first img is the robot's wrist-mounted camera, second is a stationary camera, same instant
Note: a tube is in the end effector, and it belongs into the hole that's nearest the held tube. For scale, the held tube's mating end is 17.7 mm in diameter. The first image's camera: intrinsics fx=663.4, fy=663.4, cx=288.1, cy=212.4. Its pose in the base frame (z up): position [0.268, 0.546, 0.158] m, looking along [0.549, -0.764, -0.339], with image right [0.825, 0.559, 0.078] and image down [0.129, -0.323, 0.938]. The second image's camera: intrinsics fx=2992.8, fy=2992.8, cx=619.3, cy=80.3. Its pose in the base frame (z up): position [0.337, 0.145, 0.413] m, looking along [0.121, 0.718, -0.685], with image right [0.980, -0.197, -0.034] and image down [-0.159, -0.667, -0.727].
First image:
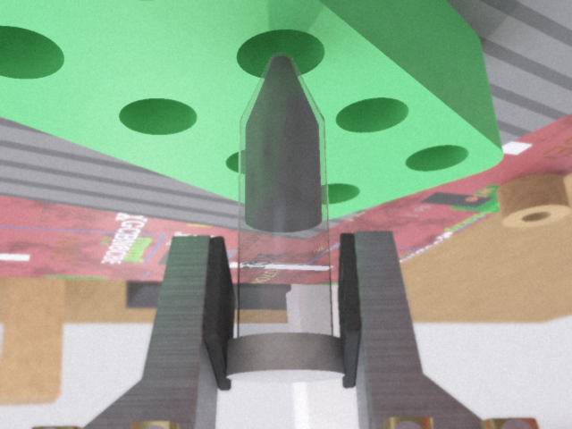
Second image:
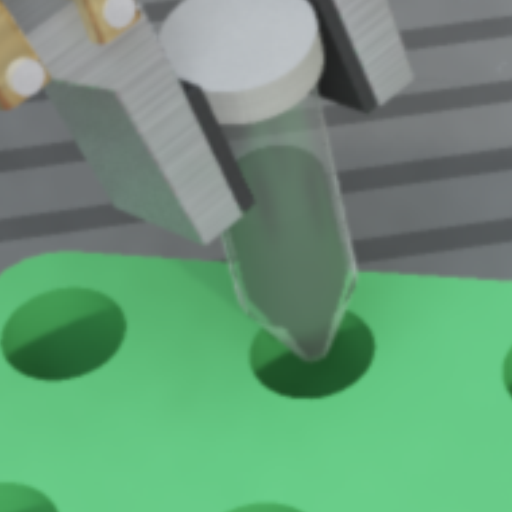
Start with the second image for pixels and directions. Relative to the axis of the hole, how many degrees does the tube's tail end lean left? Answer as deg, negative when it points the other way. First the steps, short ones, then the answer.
Tip at (313, 350)
50 mm back along its center line: (257, 120)
If it were straight, that would be at (275, 108)
The difference has a component of 19.3 px left
At about 7.32 px/mm, that's 19.3 / 7.32 = 2.6 mm
Its tail end leans asin(2.6 / 50) = 3° that way, so its tip points right
Final answer: 3
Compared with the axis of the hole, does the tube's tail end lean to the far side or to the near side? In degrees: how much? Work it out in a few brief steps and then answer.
If it were straight, the tube would be seen about 42° from end-on
It's seen about 40° from end-on
Its tail end leans 42 - 40 = 2° to the near side, so its tip points to the far side
Final answer: near side, 2°
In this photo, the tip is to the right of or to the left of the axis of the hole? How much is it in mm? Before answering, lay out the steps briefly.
Tip at (313, 350), hole at (312, 351)
Gap along the axis ≈ 0.3 mm
Pushed straight in, it lands at (313, 351)
Its miss has a component of 1.2 px right
Scale that way ≈ 6.75 px/mm
Offset = 1.2 / 6.75 = 0.2 mm
Final answer: right, 0.2 mm
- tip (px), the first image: (281, 57)
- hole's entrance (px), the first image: (280, 56)
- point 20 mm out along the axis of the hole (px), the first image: (288, 140)
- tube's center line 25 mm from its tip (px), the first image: (282, 164)
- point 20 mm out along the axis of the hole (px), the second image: (297, 259)
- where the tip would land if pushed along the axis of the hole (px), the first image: (281, 56)
